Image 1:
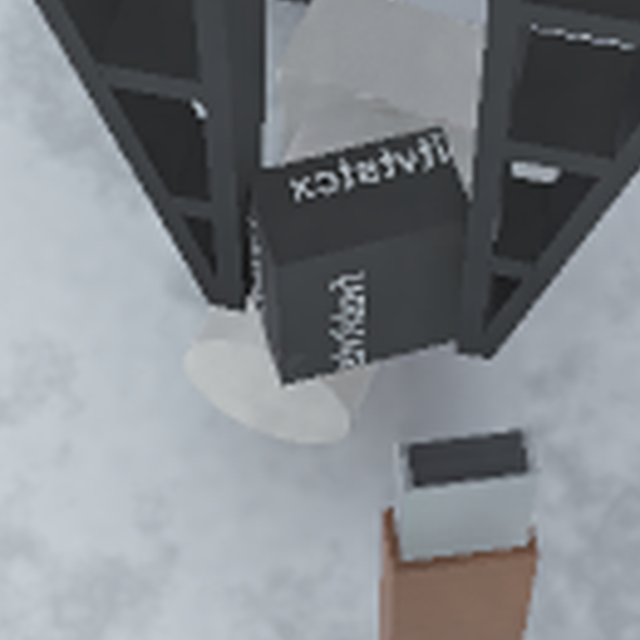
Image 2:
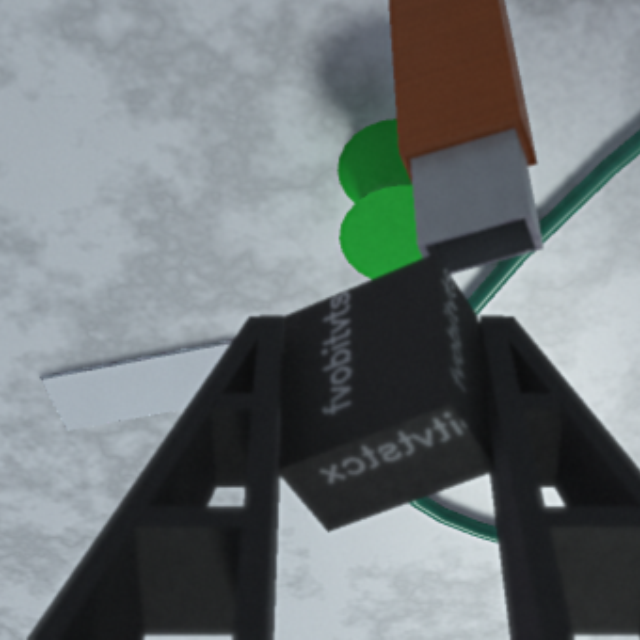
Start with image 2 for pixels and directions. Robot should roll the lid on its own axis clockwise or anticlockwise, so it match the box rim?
clockwise
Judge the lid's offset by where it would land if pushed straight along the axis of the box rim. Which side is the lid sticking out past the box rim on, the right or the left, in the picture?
left
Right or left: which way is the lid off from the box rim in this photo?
It's off to the left.
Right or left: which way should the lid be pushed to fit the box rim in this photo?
It should be pushed to the right.
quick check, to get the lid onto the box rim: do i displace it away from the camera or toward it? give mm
away from the camera, 6.6 mm
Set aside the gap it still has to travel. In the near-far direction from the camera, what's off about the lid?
It's too near the camera.
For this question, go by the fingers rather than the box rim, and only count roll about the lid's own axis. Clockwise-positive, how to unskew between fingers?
+29°
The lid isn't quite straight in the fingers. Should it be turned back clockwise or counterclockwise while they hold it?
It should be turned back clockwise, 29 degrees.
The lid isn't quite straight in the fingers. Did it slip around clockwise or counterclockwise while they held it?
It slipped around counterclockwise, 29 degrees.
